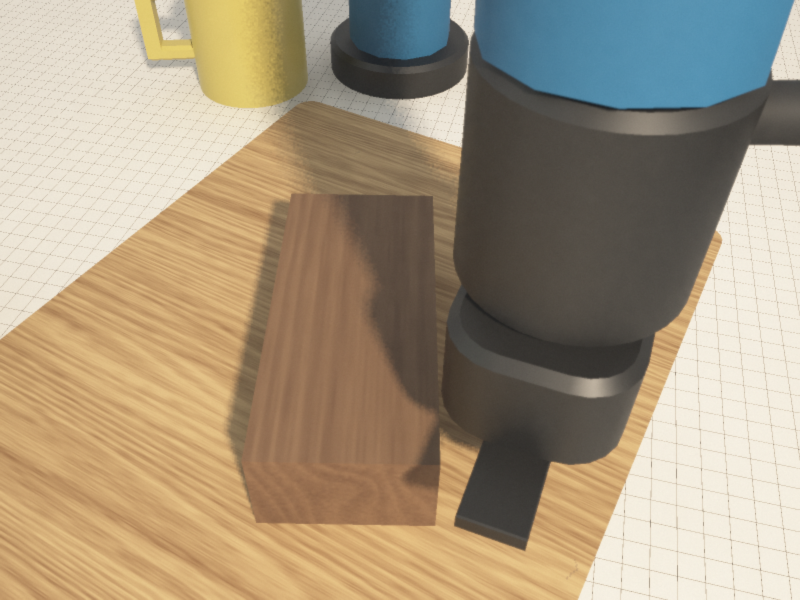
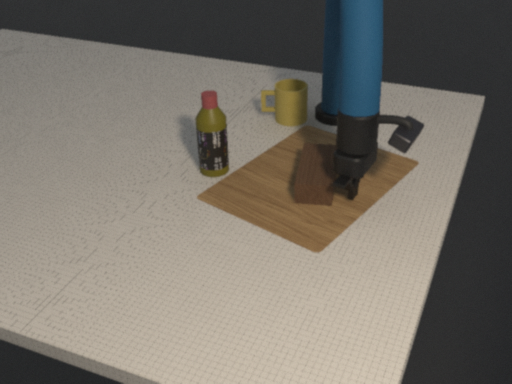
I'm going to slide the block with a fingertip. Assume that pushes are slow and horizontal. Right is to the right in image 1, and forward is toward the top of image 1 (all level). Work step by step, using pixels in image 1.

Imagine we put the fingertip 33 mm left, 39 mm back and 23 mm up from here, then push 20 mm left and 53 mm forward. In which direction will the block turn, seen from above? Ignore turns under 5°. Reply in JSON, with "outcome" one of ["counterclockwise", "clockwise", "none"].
Center of mass: [354, 340]
Path: [442, 524] to [380, 389]
Looking along the push, its line passes 1 mm left of the center of mass.
That leaves almost no lever to turn it.
Answer: {"outcome": "none"}
